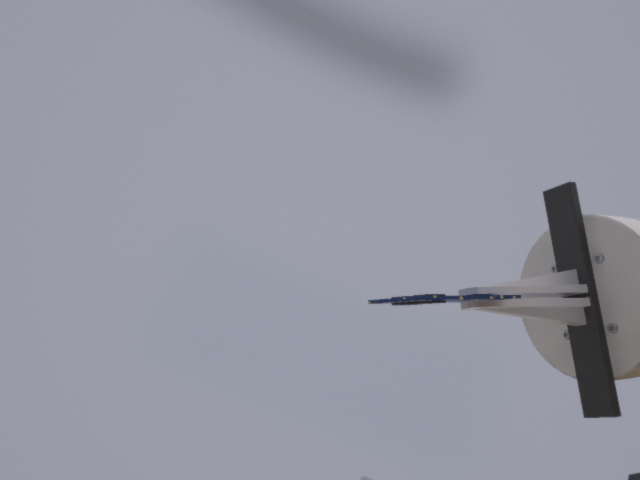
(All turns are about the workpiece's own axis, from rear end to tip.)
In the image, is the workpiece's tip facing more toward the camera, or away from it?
toward
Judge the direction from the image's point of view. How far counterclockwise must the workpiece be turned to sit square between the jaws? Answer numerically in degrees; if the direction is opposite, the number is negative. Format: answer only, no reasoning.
7
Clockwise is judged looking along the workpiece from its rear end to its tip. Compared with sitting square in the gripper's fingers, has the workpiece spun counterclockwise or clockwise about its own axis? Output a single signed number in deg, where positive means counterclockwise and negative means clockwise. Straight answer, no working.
7
